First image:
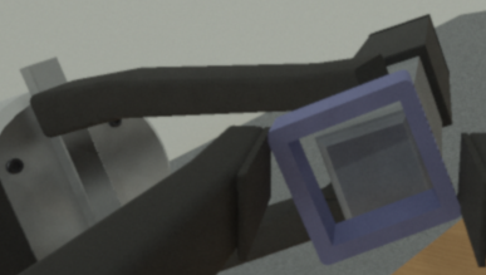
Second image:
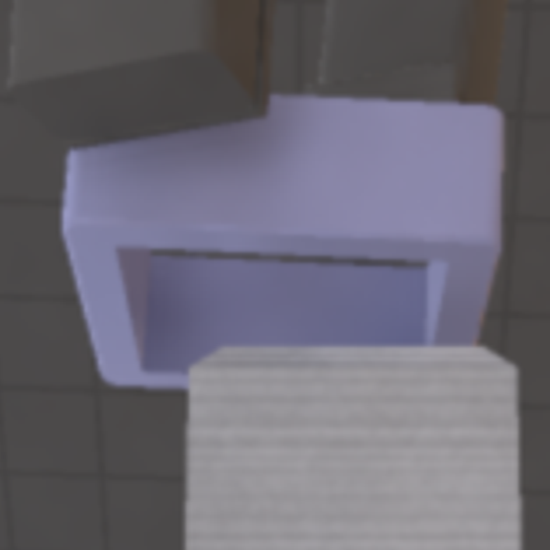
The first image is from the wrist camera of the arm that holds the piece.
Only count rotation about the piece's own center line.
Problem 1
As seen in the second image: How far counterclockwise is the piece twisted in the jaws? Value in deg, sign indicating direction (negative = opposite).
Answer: -23
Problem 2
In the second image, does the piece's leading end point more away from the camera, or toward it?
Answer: toward
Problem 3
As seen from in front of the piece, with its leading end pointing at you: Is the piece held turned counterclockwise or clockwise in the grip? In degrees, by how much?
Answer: 23 degrees clockwise
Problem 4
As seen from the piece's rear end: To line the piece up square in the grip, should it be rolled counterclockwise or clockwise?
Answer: clockwise
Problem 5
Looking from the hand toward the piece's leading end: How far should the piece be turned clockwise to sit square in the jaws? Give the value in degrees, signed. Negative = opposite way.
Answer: 23
